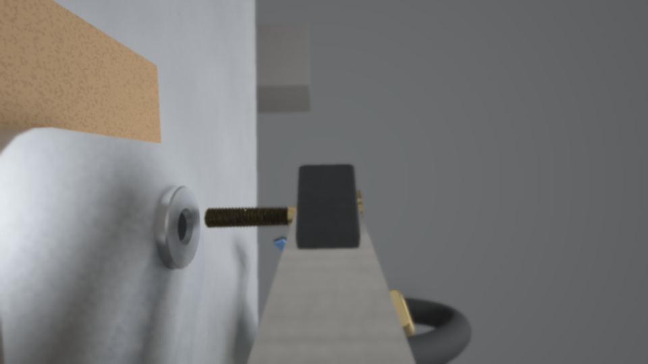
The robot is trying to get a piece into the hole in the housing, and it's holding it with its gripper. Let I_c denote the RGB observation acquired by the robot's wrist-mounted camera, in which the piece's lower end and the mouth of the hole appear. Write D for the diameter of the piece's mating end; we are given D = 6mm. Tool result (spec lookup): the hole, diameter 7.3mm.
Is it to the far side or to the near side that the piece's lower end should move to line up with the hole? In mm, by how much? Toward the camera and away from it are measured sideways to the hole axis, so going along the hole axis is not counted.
8.1 mm to the near side

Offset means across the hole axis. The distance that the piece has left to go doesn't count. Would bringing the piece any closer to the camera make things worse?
No
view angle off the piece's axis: 70 degrees
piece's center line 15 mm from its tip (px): (259, 216)
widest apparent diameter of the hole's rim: 28 px
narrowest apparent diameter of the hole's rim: 11 px
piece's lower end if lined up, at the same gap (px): (197, 226)
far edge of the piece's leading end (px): (211, 217)
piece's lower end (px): (207, 217)
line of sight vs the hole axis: 68 degrees
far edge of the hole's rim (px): (191, 226)
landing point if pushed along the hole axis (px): (197, 218)
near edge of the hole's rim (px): (180, 227)
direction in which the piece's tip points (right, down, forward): [-1.00, 0.02, 0.01]
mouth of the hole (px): (185, 226)
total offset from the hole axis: 8.4 mm
